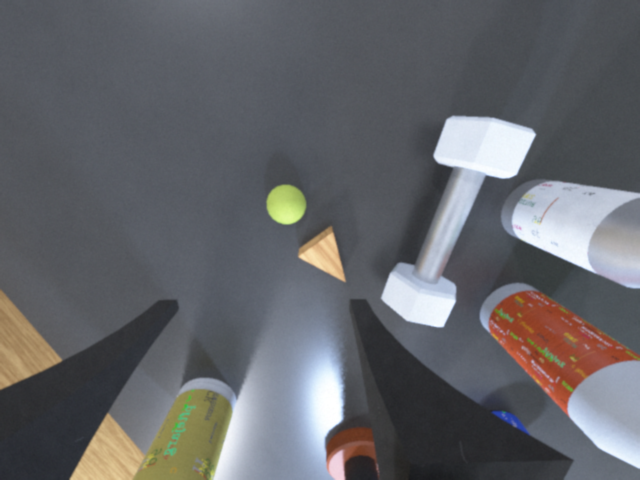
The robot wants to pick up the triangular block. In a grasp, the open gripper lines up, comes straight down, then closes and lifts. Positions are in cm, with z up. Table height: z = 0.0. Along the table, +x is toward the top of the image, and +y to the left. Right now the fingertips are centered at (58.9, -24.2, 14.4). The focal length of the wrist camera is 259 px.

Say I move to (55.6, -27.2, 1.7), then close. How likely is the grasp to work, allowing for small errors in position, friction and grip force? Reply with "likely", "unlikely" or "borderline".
borderline

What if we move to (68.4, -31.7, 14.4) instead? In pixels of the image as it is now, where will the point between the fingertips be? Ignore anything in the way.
(481, 41)

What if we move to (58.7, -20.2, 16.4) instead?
(142, 343)

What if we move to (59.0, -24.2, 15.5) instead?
(259, 318)

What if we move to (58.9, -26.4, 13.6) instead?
(315, 292)
